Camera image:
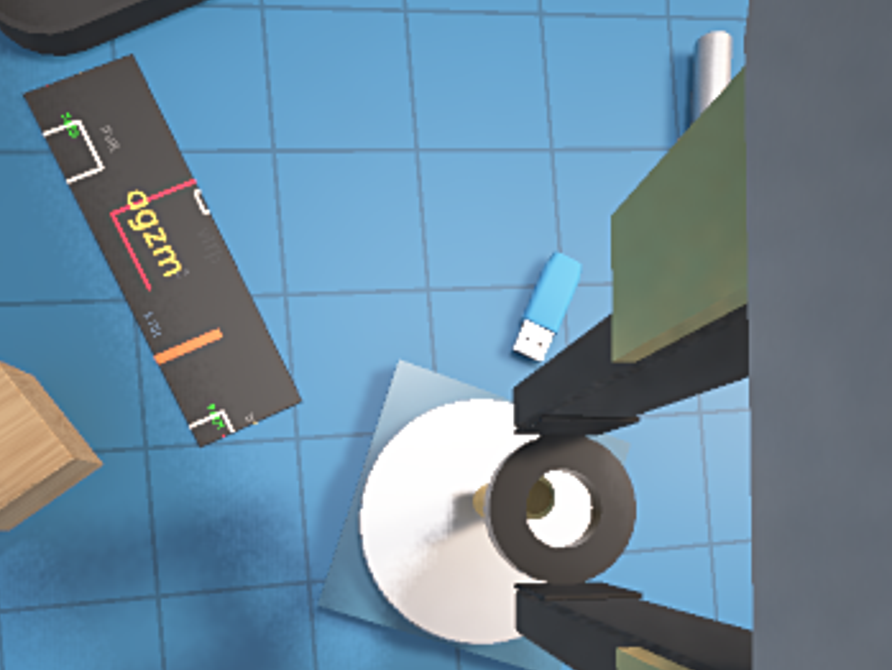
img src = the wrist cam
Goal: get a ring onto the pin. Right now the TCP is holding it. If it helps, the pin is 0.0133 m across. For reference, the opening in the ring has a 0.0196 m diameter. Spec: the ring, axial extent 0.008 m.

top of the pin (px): (534, 496)
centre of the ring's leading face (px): (554, 509)
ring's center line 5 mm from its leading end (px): (560, 508)
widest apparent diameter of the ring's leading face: 146 px
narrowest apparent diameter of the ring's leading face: 140 px
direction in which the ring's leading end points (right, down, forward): [-0.15, 0.02, 0.99]
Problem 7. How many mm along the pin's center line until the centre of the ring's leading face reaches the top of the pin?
Hard to tell from this far: roughly 1 to 22 mm. A closer look would help.
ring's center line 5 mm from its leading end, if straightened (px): (560, 508)
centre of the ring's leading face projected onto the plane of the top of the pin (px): (543, 509)
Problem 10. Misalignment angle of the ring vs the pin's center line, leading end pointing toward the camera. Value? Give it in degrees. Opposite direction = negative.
0
